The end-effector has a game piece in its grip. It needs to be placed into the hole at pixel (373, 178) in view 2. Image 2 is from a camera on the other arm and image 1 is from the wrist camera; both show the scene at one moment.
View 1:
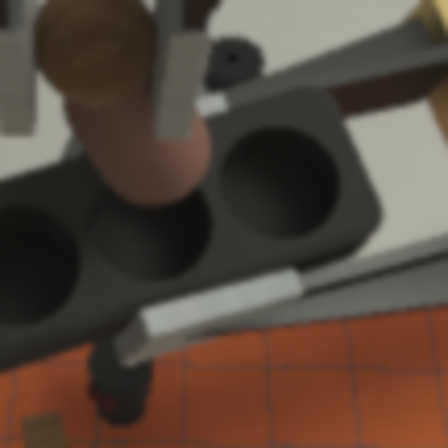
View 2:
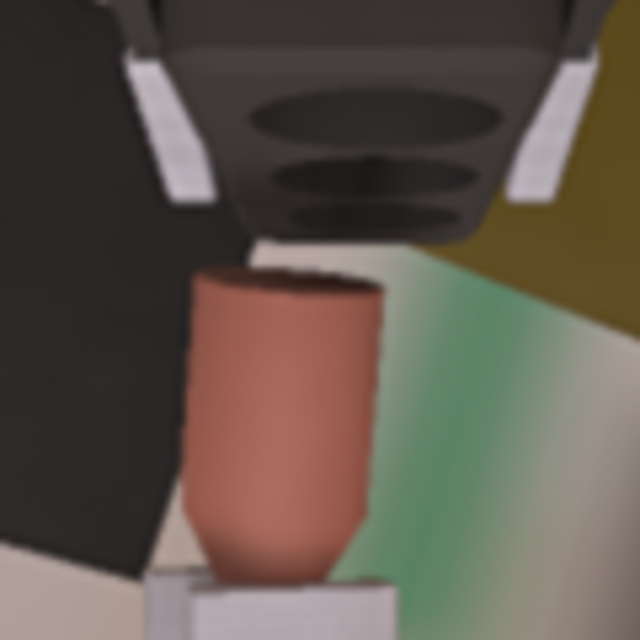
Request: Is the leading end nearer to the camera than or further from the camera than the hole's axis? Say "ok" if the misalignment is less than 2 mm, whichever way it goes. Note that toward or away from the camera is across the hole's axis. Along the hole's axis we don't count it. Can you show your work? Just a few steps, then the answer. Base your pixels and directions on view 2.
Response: View 2: leading end at (291, 278), hole at (373, 178)
View 1: leading end at (155, 152), hole at (151, 222)
Let g be the gap along the axis, d the offset away from view 2's camera, and s the offset to the right in view 2
s ≈ -10.9 mm
In view 2 it looks 13.0 mm out along the axis: 0.98 g + 0.2 d + 0.01 s = 13.0
In view 1 it looks -1.8 mm across the axis (right is positive): -0.88 d + 0.47 s = -1.8
Solving: g = 14.1 mm, d = -3.8 mm
Final answer: Nearer

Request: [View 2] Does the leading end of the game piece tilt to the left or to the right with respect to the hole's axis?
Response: Right

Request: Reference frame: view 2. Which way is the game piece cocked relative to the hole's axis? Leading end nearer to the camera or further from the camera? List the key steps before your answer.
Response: If it were straight, the game piece would be seen about 83° from end-on
It's seen about 97° from end-on
Its tail end leans 97 - 83 = 14° further from the camera, so its leading end points nearer to the camera
Final answer: Nearer
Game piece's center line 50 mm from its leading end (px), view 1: (100, 50)
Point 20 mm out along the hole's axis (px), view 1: (156, 192)
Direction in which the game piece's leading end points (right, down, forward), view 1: [0.24, 0.32, 0.92]
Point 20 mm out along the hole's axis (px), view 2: (373, 325)
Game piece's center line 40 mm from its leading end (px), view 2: (269, 573)
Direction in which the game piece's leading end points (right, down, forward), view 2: [0.08, -0.99, -0.11]
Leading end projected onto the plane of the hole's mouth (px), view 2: (292, 172)
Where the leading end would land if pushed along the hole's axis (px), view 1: (151, 175)
